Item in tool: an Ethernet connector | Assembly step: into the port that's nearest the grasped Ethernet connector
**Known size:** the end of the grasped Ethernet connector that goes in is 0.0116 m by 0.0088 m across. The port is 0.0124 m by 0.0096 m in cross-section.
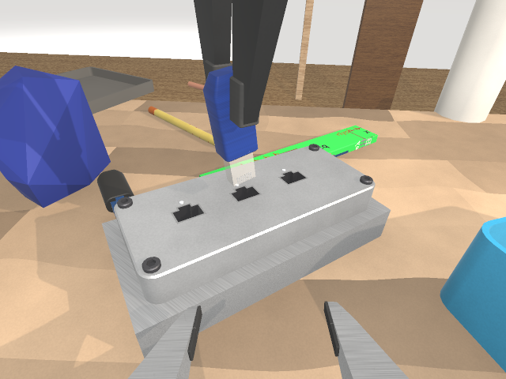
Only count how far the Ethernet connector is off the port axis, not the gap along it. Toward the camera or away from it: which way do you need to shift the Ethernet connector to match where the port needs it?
Away
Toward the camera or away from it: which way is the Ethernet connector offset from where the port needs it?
Toward
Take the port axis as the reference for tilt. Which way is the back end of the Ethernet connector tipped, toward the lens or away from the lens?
Toward the lens
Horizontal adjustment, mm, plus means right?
2.1 mm
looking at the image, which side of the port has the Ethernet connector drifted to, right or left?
left
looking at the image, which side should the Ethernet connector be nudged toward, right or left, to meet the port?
right
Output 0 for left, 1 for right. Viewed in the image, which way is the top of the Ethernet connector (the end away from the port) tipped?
0
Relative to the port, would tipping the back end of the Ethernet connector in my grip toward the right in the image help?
Yes
